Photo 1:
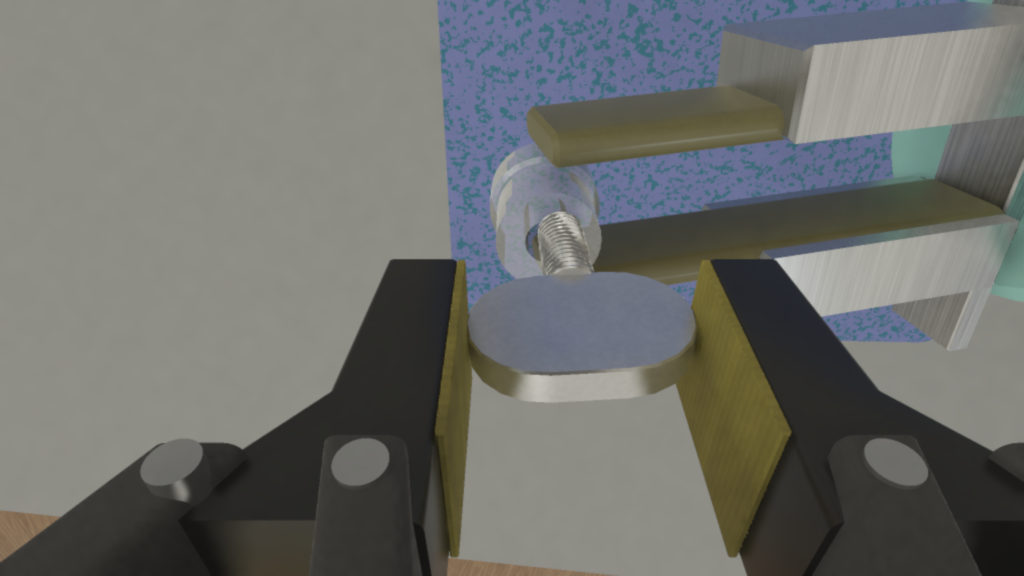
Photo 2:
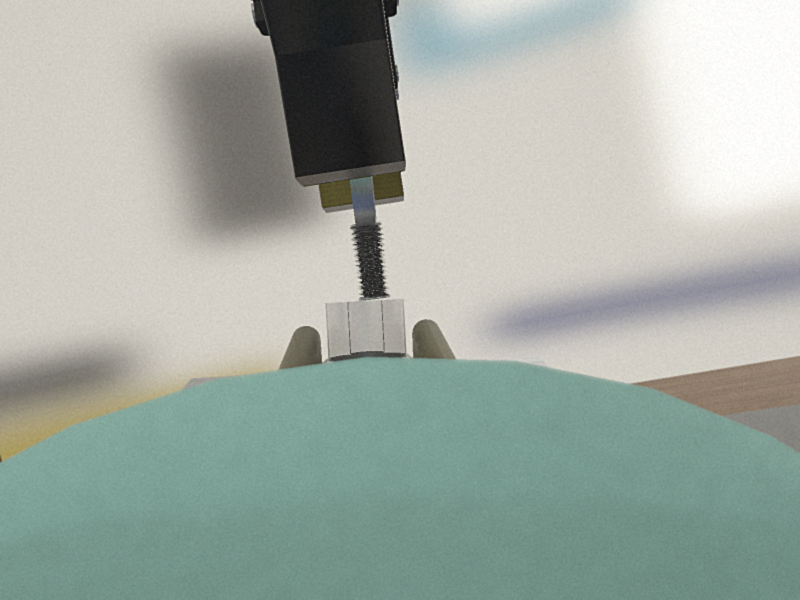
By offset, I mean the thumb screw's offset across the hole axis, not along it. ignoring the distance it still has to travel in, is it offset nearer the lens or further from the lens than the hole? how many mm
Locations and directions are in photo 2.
nearer the lens, 2.0 mm

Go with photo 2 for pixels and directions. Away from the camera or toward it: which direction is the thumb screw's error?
Toward the camera.

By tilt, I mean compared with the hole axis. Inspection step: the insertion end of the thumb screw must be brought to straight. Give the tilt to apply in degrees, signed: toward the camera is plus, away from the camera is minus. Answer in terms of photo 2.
2°

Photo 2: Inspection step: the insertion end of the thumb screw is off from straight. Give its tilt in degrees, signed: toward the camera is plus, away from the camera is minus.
-2°

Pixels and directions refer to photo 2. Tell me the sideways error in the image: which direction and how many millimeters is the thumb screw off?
Right, 2.4 mm

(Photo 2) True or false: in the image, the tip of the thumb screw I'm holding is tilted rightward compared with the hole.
True

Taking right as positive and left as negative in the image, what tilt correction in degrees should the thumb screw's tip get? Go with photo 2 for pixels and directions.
-4°

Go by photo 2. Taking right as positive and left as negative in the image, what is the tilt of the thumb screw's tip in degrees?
4°
